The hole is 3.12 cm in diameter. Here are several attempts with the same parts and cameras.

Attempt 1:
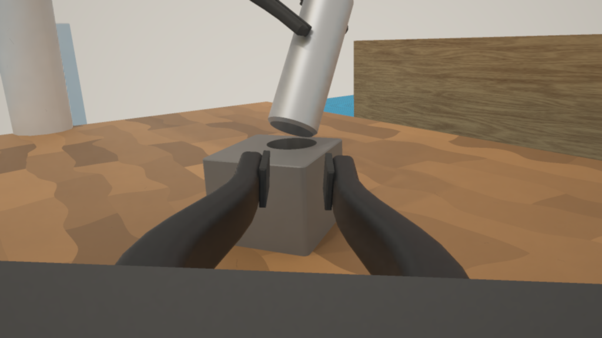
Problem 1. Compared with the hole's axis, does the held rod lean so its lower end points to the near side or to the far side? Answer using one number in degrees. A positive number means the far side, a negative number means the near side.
-26

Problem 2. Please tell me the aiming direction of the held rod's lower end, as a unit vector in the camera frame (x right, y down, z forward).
[-0.27, 0.95, -0.16]

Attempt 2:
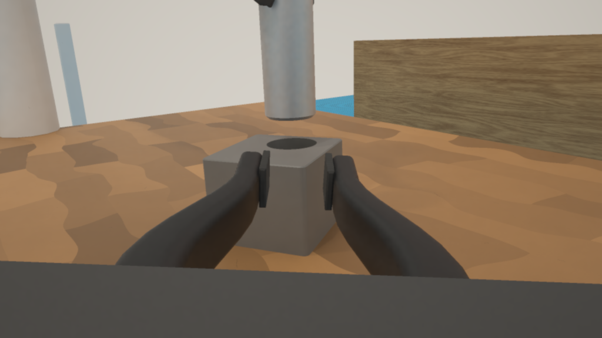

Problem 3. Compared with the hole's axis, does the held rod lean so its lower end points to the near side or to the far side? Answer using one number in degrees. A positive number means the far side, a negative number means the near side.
0

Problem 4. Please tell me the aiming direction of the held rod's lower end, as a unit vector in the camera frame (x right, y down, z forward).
[0.04, 0.96, 0.28]

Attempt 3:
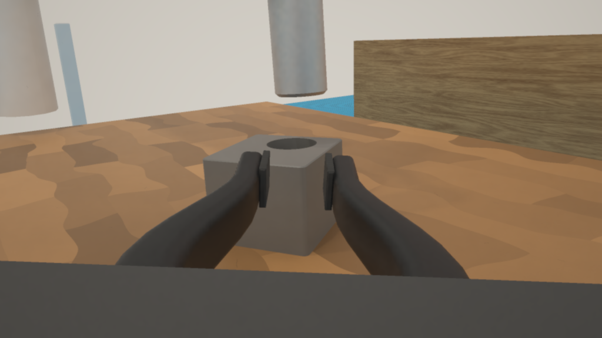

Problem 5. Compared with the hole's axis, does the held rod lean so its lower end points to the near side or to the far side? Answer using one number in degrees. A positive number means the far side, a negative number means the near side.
-2

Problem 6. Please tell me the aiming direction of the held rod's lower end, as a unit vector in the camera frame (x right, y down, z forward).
[0.07, 0.97, 0.25]

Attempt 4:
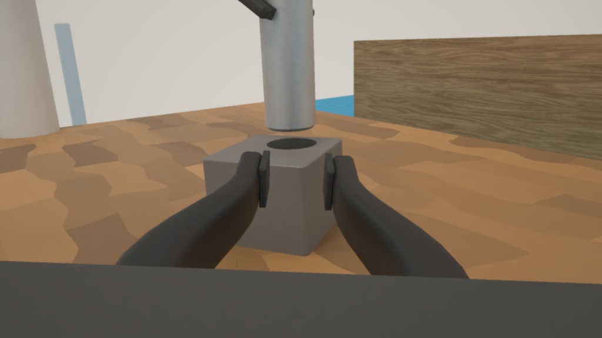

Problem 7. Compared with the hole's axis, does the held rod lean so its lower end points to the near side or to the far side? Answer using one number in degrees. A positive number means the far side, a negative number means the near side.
0

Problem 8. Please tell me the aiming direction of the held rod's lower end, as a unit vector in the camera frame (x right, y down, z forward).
[0.04, 0.96, 0.28]

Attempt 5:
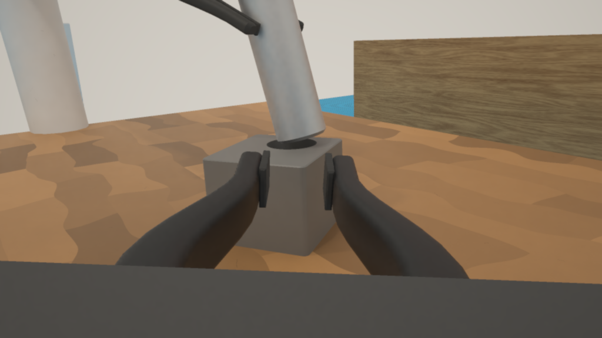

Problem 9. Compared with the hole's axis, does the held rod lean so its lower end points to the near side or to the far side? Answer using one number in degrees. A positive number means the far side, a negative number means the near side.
-6

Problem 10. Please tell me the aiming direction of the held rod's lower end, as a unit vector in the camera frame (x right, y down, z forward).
[0.26, 0.95, 0.18]

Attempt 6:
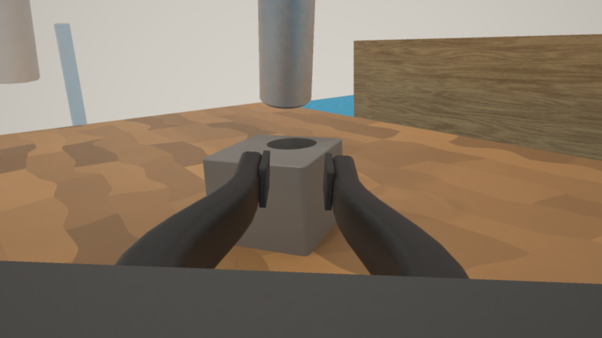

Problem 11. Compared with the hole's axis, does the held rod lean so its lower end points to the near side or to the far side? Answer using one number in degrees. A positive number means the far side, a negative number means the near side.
13

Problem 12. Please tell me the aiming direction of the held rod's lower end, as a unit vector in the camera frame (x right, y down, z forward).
[-0.03, 0.88, 0.48]

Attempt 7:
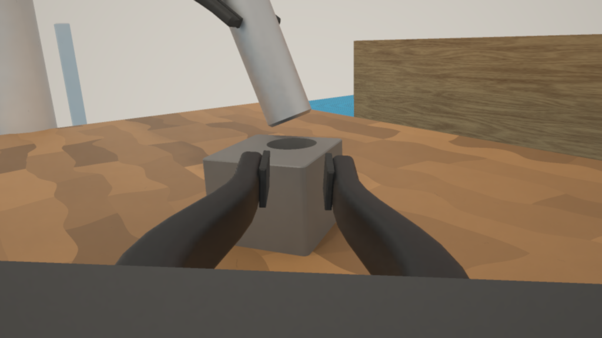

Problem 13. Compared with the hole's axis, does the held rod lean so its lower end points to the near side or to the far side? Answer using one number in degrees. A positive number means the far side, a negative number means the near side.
-10

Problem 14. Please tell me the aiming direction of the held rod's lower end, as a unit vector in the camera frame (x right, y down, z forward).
[0.36, 0.92, 0.12]

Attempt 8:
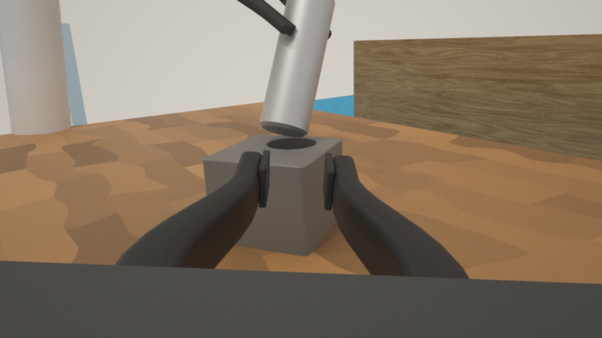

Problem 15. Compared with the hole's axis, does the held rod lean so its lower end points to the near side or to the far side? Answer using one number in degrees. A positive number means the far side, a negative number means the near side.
-22

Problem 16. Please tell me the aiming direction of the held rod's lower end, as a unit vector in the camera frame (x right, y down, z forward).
[-0.20, 0.97, -0.11]
